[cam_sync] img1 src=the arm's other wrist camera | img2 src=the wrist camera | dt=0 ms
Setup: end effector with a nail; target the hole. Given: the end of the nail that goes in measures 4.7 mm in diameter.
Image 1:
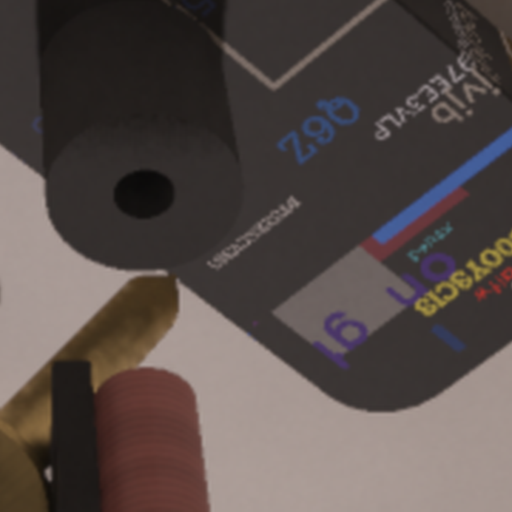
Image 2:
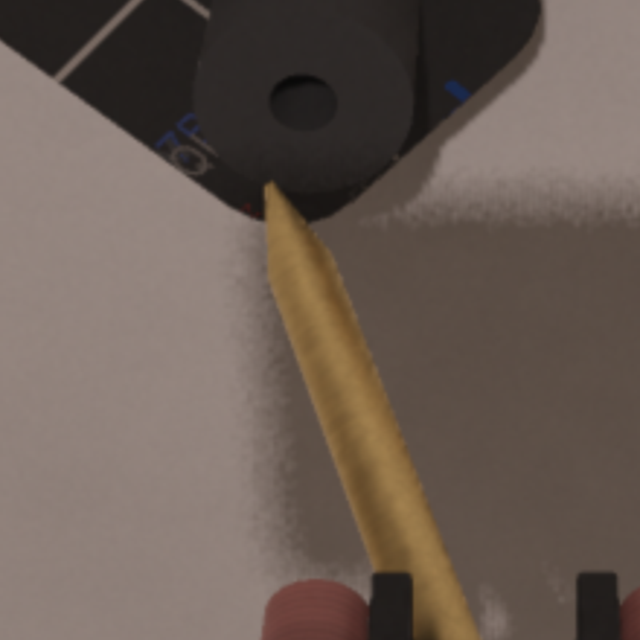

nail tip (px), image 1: [173, 278]
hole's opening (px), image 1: [144, 194]
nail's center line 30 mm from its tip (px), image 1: [47, 413]
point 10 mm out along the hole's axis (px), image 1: [153, 276]
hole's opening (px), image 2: [303, 103]
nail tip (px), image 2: [269, 185]
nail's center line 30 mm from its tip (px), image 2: [415, 574]
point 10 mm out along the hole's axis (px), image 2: [292, 182]
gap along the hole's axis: 10.3 mm
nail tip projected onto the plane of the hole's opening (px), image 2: [282, 103]
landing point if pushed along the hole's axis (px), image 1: [163, 193]

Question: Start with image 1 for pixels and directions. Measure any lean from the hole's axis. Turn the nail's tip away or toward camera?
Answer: toward

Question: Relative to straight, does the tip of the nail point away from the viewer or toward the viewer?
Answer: away

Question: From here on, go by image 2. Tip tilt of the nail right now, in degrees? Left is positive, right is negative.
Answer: +25°

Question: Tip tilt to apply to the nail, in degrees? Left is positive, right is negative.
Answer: -25°
